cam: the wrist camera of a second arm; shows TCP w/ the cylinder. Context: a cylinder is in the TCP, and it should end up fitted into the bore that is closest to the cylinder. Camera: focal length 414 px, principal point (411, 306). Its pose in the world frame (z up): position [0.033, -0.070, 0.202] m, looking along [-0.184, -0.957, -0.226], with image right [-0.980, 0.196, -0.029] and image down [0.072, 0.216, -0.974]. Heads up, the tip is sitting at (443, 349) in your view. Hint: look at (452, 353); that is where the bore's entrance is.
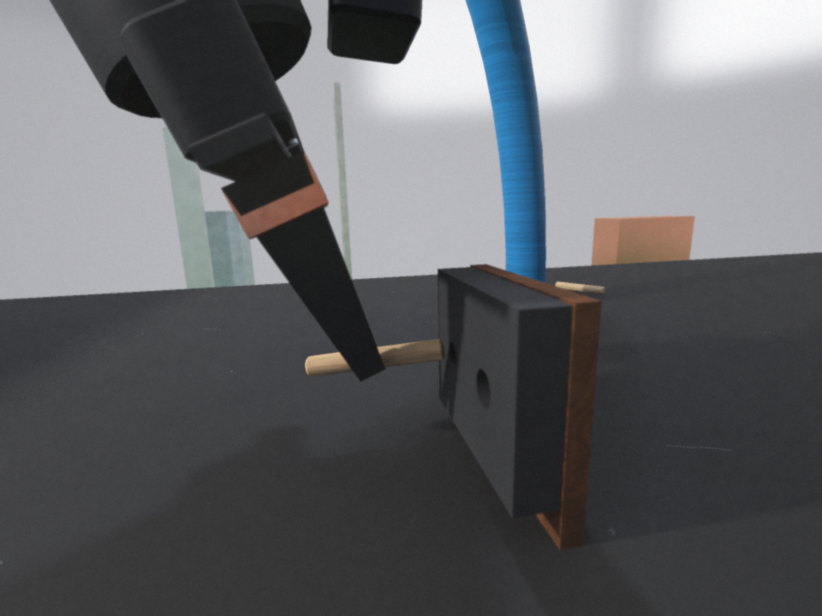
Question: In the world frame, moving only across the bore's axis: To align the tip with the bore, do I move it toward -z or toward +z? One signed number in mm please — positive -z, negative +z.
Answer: 2
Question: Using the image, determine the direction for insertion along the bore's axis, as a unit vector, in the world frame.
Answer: [-1.00, 0.00, 0.00]
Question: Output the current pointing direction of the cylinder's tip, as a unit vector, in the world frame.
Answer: [-0.95, 0.29, 0.14]
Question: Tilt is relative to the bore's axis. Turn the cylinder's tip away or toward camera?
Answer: away
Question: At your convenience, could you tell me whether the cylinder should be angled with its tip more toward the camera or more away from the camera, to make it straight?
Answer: Away
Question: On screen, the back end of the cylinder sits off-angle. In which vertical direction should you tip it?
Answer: Up
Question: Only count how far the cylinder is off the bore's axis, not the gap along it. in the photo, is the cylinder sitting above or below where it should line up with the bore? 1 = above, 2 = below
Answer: 1
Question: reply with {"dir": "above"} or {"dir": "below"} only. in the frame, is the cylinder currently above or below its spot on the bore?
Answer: {"dir": "above"}
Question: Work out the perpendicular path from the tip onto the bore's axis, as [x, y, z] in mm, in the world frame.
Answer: [0.0, 0.2, -2.3]
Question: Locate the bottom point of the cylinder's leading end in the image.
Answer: (444, 357)
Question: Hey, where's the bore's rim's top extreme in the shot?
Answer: (450, 342)
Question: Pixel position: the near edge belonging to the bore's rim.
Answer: (455, 353)
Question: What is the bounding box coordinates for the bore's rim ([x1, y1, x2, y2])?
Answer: [448, 342, 455, 365]
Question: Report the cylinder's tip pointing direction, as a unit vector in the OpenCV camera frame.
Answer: [0.98, -0.14, -0.13]
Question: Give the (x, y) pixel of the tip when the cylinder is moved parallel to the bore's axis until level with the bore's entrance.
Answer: (451, 348)
